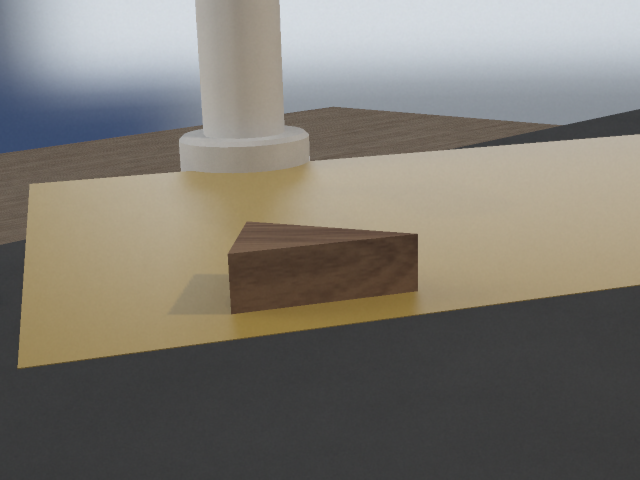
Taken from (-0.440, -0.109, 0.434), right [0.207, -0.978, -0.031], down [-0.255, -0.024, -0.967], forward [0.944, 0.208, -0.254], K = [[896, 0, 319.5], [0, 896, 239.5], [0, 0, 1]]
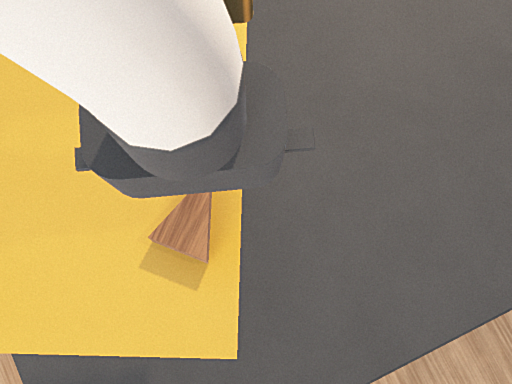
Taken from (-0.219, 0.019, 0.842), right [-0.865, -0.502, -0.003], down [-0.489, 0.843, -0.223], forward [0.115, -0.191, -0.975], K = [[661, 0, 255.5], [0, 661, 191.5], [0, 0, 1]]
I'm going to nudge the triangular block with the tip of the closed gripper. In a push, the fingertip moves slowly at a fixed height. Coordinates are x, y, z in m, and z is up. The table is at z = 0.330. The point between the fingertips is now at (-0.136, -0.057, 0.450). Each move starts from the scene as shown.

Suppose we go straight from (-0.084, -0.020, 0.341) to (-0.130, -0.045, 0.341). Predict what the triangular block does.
It slides, and turns clockwise by about 35° (seen from above).

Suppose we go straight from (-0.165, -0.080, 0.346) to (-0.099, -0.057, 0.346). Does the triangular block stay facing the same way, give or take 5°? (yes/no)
no

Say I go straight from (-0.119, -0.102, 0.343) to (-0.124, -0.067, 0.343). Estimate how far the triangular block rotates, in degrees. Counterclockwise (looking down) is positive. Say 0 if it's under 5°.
0

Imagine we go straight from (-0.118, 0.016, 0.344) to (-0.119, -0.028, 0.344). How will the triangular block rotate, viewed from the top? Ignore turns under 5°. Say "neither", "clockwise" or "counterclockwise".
clockwise

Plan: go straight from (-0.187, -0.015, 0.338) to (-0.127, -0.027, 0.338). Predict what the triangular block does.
It slides, and turns clockwise by about 55° (seen from above).

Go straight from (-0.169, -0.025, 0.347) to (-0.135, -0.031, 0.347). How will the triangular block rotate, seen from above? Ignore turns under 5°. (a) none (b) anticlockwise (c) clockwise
c

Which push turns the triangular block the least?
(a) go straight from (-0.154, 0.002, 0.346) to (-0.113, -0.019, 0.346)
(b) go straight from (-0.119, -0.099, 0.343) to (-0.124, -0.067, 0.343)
(b)

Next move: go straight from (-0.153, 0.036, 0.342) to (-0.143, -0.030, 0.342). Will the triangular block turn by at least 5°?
Yes

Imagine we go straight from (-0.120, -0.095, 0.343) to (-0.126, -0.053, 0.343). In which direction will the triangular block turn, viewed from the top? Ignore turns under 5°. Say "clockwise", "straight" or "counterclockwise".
straight
